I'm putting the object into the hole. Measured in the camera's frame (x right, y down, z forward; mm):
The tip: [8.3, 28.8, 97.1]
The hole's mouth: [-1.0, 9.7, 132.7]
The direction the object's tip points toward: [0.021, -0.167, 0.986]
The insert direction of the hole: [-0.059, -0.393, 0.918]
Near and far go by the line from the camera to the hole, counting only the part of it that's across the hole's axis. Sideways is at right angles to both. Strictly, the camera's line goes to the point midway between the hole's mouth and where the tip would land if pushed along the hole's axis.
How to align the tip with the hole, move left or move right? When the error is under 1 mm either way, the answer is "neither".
left
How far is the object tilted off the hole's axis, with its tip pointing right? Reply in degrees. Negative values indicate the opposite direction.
2
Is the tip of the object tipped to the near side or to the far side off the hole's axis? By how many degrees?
far side, 14 degrees
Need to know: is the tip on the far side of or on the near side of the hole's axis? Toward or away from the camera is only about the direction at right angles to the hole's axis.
far side
